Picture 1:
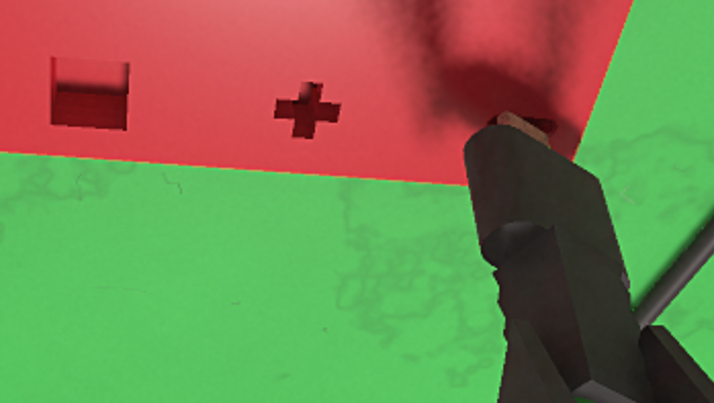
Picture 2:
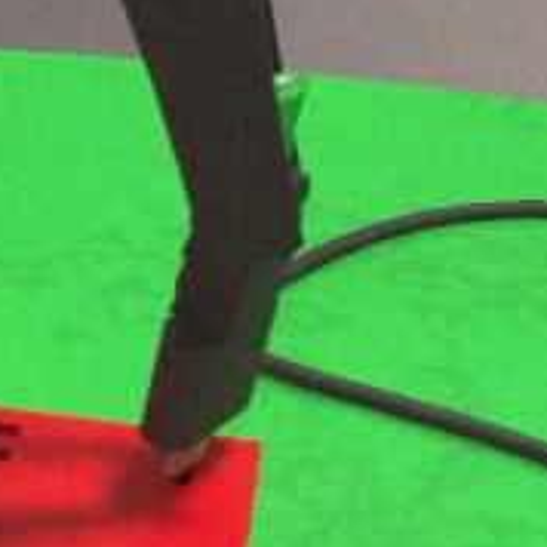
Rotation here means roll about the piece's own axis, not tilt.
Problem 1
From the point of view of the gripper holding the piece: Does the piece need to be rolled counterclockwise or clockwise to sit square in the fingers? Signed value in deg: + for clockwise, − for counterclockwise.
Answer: -32

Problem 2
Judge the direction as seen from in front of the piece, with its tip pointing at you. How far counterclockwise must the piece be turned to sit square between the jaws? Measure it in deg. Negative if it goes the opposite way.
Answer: -32

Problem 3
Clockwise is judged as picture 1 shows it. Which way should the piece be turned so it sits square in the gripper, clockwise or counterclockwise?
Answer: Counterclockwise
